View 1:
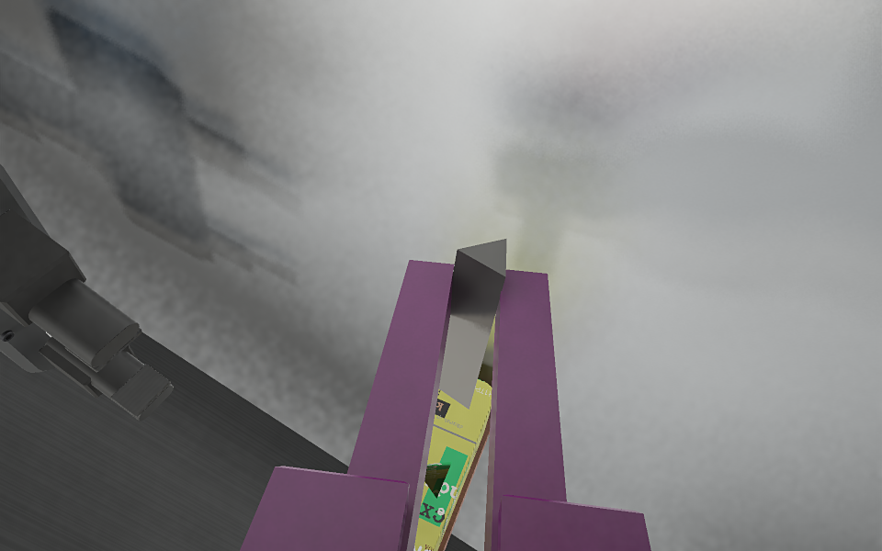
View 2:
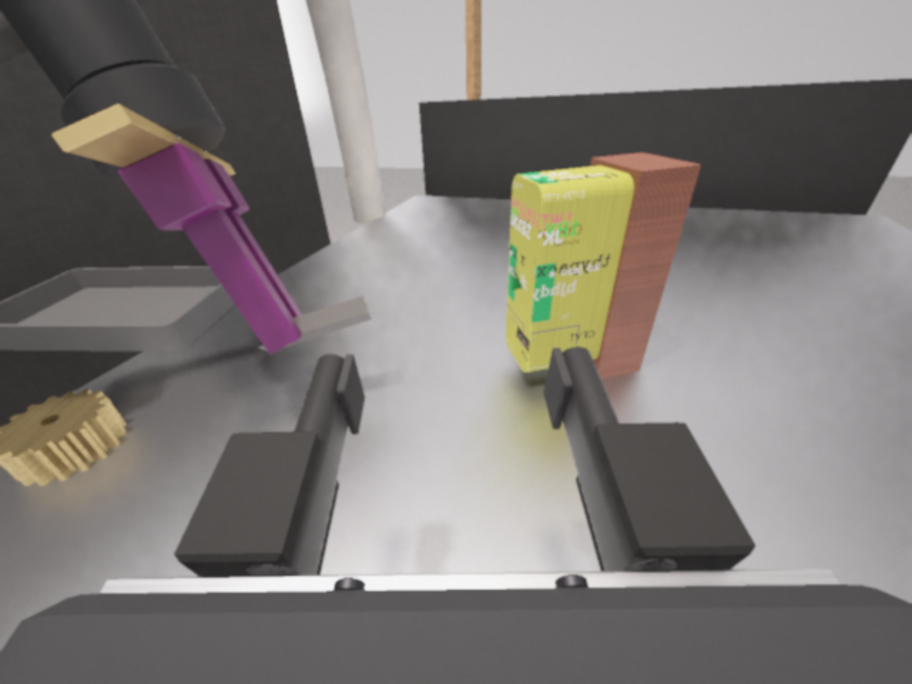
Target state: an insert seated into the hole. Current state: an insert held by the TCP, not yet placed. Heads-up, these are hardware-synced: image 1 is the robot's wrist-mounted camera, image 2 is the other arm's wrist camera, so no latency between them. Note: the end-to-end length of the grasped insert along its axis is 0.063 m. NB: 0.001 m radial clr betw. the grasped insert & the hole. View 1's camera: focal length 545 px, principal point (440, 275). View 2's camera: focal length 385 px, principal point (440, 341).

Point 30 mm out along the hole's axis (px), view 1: (436, 454)
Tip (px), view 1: (458, 388)
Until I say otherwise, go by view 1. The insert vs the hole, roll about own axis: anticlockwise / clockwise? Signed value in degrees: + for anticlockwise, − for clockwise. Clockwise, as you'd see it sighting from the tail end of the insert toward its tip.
+16
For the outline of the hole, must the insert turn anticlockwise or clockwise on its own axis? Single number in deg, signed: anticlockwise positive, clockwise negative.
-16
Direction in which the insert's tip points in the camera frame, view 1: [-0.11, 0.70, 0.70]
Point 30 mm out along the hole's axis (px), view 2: (467, 287)
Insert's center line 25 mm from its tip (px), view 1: (468, 343)
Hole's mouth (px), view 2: (515, 280)
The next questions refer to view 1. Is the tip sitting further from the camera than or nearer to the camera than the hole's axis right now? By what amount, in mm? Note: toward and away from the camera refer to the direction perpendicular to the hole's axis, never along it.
5 mm further
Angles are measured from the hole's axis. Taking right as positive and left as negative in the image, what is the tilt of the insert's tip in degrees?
-3°
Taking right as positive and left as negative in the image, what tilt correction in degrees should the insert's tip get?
3°
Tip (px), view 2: (367, 309)
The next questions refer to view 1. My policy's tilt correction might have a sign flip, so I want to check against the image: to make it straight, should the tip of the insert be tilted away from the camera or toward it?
The tip should be tilted away from the camera.
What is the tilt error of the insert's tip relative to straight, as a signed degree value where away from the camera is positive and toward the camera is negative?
-10°
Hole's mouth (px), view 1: (434, 475)
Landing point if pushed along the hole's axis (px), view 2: (513, 286)
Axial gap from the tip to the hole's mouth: 90 mm
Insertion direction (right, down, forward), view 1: [-0.04, 0.58, 0.81]
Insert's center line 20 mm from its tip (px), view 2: (334, 319)
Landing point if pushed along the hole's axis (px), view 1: (446, 466)
